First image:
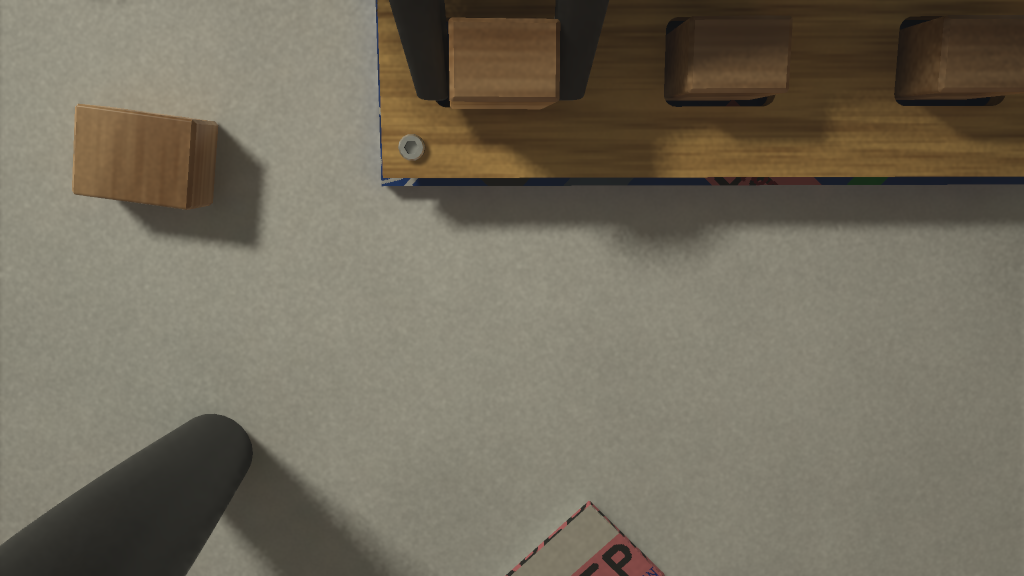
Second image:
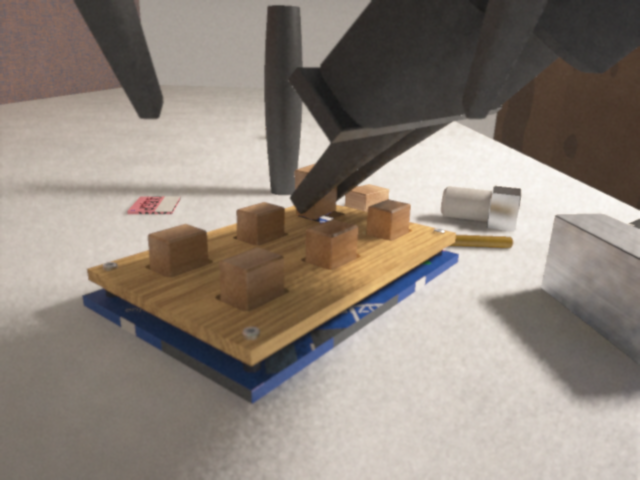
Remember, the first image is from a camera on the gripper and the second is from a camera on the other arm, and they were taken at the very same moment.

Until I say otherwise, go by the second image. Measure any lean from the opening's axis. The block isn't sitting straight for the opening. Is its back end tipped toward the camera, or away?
Toward
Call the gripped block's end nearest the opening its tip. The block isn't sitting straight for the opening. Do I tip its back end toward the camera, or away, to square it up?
Away
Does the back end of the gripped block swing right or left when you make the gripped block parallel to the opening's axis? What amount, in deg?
2° right
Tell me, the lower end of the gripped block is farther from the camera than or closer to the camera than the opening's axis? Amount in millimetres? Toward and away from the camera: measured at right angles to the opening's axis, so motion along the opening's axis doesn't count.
0.2 mm farther
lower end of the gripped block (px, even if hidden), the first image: x=496, y=74
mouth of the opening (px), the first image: x=489, y=62
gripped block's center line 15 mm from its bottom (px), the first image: x=502, y=65
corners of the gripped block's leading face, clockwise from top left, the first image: x=452, y=42, x=540, y=42, x=539, y=105, x=453, y=105
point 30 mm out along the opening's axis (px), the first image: x=483, y=40
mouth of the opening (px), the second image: x=321, y=214
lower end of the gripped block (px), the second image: x=316, y=213
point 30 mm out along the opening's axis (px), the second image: x=323, y=152
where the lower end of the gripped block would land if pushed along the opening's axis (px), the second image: x=316, y=214
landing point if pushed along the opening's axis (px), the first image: x=496, y=74
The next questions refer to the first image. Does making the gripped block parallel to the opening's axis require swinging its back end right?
no
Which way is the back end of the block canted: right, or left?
It's canted right.
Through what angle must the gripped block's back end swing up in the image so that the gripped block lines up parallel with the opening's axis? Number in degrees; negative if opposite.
0
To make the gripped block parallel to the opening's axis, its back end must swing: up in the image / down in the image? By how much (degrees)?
0°
